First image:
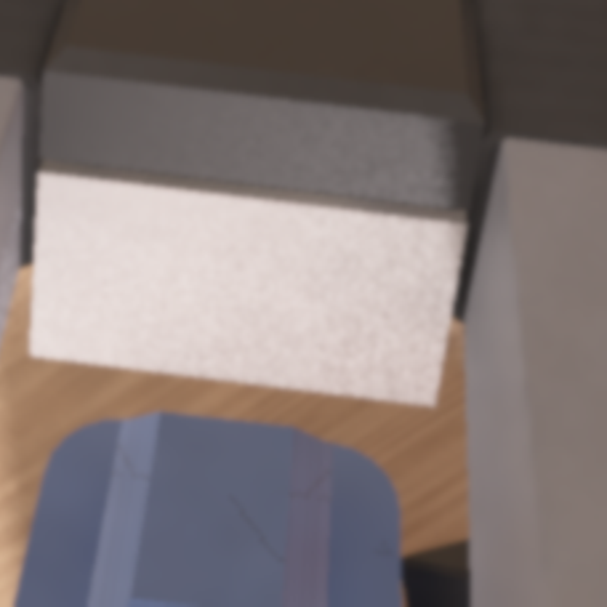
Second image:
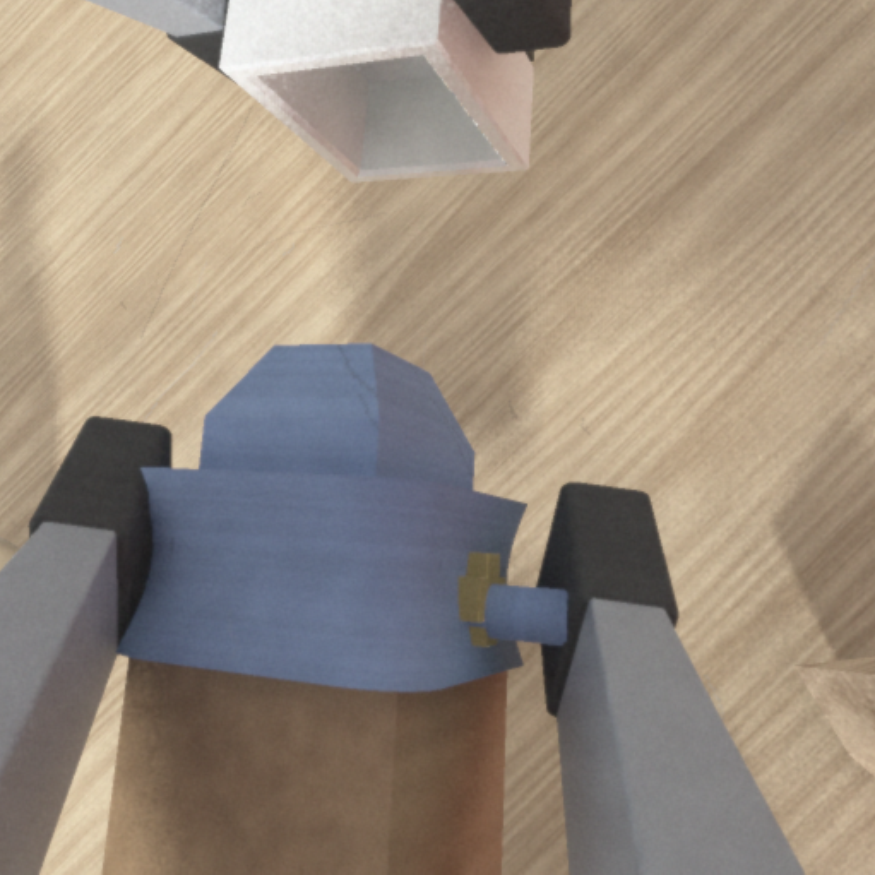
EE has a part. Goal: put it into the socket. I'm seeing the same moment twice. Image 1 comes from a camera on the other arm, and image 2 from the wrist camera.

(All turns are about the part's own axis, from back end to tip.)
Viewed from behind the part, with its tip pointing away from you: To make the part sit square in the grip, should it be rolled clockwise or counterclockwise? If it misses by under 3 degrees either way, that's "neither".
Clockwise
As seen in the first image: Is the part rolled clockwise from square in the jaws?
Yes
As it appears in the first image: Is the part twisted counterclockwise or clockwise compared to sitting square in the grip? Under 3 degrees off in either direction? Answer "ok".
Clockwise
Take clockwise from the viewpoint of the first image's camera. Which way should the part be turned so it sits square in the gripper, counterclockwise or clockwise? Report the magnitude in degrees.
Counterclockwise, 25 degrees
